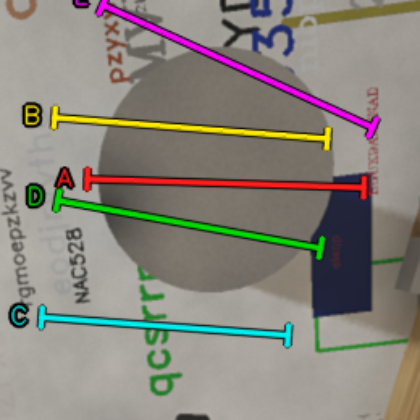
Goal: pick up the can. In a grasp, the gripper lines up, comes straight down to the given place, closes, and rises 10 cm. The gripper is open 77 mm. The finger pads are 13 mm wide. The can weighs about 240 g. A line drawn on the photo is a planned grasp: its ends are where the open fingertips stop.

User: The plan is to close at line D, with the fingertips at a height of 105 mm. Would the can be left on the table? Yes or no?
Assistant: No
